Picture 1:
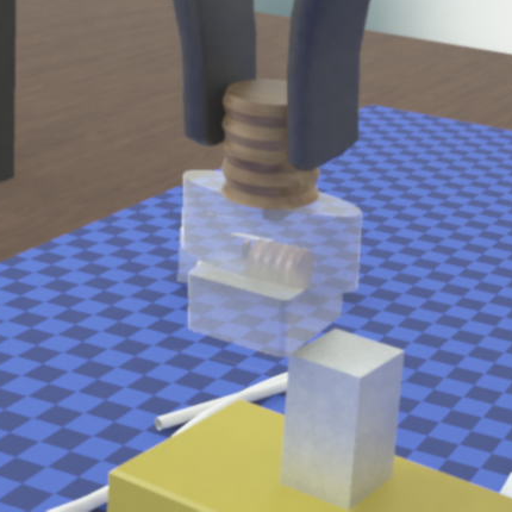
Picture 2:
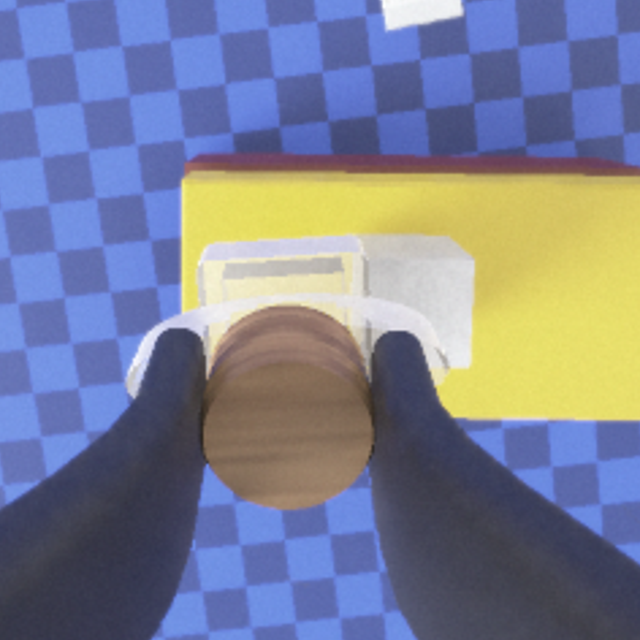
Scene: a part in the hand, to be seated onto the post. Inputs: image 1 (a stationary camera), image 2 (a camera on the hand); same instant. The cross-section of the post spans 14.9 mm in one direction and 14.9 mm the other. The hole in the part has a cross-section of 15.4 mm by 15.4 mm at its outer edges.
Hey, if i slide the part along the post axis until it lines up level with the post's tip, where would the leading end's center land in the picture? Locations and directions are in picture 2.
[286, 314]

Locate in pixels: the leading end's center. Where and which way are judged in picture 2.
[286, 315]

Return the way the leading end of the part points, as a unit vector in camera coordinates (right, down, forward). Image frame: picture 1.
[-0.07, 0.94, 0.32]

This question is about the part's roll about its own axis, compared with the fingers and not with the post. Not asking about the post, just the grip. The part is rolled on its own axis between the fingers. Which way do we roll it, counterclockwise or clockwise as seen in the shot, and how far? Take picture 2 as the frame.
Clockwise, 4°

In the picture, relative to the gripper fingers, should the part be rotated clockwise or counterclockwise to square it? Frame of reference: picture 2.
It should be rotated clockwise.

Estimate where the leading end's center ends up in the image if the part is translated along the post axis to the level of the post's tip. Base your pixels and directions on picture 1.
[266, 326]

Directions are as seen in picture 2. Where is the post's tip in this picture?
[417, 313]

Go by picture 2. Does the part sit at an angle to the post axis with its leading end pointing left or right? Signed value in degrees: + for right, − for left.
0

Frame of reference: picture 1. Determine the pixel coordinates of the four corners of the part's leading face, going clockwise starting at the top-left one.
[184, 329], [249, 288], [344, 314], [285, 359]

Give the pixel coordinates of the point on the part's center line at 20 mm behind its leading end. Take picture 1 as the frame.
[269, 221]

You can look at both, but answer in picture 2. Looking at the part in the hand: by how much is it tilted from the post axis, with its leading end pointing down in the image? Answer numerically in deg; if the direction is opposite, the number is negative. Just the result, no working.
-4

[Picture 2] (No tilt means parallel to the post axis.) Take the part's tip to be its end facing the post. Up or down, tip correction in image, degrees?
Down 4°

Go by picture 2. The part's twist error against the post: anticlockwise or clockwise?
The twist error is anticlockwise.

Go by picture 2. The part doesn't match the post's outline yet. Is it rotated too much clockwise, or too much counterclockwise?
It's rotated too much counterclockwise.

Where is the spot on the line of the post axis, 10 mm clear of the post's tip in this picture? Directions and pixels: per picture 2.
[426, 329]

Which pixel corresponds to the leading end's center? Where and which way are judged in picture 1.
[266, 322]

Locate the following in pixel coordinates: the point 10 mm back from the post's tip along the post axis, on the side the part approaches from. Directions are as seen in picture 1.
[351, 300]

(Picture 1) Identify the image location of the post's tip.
[347, 352]

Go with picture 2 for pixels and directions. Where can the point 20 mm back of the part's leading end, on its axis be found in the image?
[287, 360]

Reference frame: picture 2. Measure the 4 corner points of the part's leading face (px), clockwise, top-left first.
[201, 243], [361, 233], [368, 385], [214, 394]

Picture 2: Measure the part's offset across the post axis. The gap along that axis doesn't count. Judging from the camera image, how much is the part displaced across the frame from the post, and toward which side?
18 mm toward the left

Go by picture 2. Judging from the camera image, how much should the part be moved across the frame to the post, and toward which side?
18 mm toward the right
